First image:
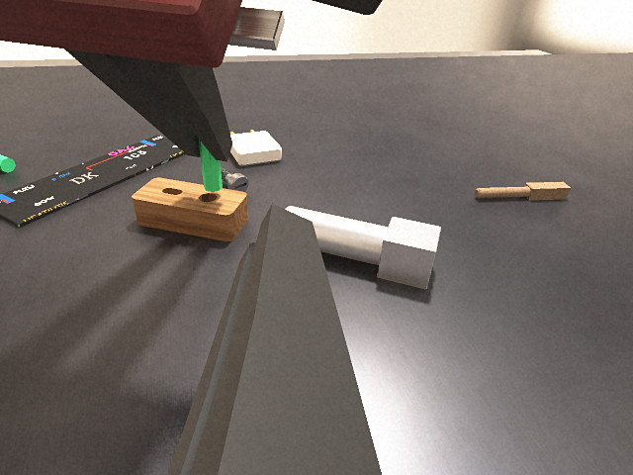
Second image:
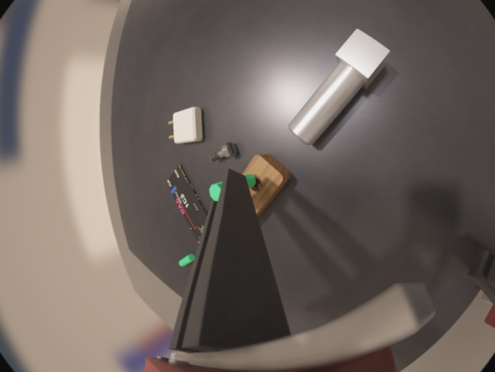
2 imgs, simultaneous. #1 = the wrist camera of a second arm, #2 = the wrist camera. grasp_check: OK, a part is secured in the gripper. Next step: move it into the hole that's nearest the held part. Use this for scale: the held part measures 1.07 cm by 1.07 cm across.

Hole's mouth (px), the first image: [207, 197]
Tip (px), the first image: [213, 187]
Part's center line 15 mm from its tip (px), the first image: [211, 166]
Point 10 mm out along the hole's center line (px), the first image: [206, 183]
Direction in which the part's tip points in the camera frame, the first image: [-0.04, 0.83, 0.56]
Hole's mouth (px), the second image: [255, 184]
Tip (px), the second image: [249, 180]
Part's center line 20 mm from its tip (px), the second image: [234, 185]
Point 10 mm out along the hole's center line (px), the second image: [248, 187]
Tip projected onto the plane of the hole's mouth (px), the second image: [253, 179]
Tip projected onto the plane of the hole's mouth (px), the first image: [214, 195]

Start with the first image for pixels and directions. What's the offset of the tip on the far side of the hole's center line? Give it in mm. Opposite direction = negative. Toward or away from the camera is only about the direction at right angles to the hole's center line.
2.4

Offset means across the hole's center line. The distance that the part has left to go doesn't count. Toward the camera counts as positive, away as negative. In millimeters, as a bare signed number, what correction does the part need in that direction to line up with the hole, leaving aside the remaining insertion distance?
2.4
